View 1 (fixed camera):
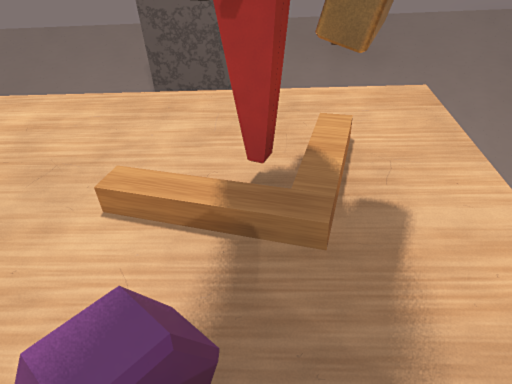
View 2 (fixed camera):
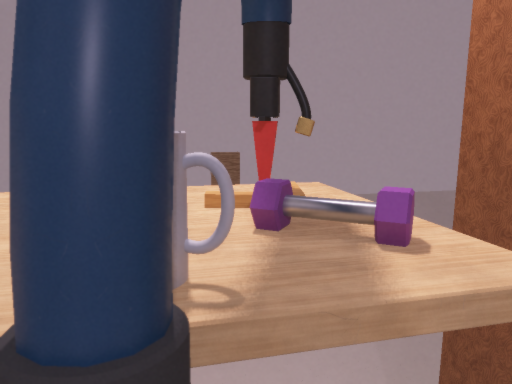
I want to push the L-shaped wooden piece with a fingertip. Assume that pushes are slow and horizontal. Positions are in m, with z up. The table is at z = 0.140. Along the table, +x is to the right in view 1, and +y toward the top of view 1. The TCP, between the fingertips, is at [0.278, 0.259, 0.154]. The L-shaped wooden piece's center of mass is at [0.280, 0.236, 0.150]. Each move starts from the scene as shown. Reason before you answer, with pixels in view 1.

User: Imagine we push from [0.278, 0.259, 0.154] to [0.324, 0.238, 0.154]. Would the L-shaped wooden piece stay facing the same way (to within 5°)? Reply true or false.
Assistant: Center of mass: [263, 183]
Path: [260, 158] to [334, 172]
Looking along the push, its line passes 0.020 m left of the center of mass.
Pushing on the left turns it clockwise.
Answer: false

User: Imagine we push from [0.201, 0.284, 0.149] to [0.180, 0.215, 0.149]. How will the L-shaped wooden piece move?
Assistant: Center of mass: [263, 183]
Path: [154, 150] to [96, 210]
Looking along the push, its line passes 0.090 m right of the center of mass.
Pushing on the right turns it counterclockwise.
Answer: It slides, and turns counterclockwise by about 20° (seen from above).

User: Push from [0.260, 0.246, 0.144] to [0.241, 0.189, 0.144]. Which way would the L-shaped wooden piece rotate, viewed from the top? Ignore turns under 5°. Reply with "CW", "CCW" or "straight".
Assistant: Center of mass: [263, 183]
Path: [233, 181] to [192, 243]
Looking along the push, its line passes 0.022 m right of the center of mass.
Pushing on the right turns it counterclockwise.
Answer: CCW

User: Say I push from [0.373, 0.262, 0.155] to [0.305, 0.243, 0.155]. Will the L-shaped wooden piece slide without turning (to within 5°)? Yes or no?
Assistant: Center of mass: [263, 183]
Path: [401, 149] to [303, 168]
Looking along the push, its line passes 0.001 m right of the center of mass.
That leaves almost no lever to turn it.
Answer: Yes

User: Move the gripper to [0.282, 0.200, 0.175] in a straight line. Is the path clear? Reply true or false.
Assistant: Path of the gripper's tip: [260, 158] to [266, 182]
Height above the table: 0.014 m to 0.035 m
Nothing is in the way.
Answer: true
